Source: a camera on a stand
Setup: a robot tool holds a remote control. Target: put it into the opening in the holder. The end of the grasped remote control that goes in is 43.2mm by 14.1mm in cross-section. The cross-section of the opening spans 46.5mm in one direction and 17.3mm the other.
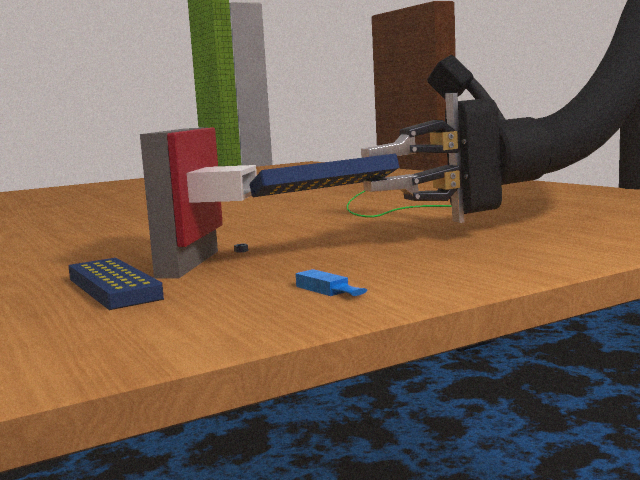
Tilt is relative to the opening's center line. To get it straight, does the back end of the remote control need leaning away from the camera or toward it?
Toward the camera
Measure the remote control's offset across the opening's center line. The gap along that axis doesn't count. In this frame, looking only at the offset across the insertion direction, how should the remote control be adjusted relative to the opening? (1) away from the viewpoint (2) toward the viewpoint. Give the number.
1
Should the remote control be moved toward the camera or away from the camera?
away from the camera
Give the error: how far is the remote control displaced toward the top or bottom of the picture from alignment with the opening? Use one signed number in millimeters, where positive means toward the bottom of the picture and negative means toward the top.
+2 mm
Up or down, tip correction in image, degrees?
Up 5°
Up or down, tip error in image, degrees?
Down 5°
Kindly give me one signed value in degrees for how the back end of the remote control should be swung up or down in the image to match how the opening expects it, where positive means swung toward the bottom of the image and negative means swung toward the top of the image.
+5°
